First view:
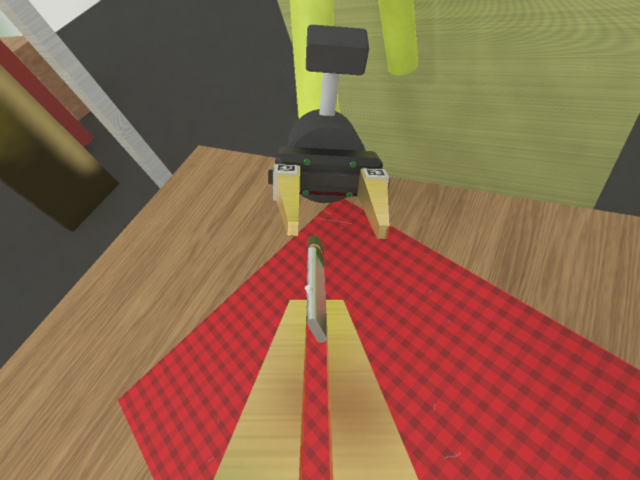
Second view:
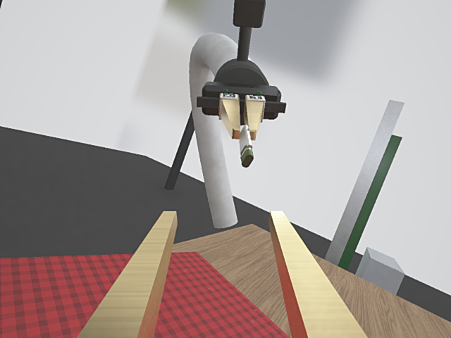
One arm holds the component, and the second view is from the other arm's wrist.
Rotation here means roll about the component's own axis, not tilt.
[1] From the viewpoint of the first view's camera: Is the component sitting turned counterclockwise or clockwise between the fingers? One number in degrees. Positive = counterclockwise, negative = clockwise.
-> 24
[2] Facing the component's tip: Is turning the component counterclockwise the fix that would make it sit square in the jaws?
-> yes
